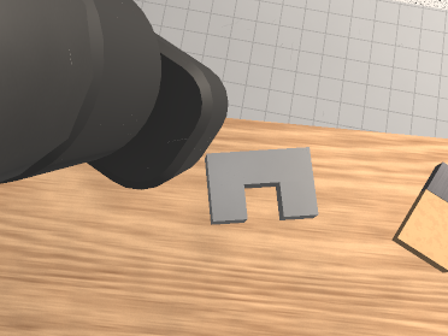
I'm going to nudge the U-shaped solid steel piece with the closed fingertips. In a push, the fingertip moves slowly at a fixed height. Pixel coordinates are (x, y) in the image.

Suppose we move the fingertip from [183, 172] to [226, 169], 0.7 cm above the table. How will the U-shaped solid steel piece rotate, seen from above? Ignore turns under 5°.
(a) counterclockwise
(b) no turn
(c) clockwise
c

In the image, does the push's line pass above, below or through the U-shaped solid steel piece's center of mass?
Above it

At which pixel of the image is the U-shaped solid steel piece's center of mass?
[259, 182]

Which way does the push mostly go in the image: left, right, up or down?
right
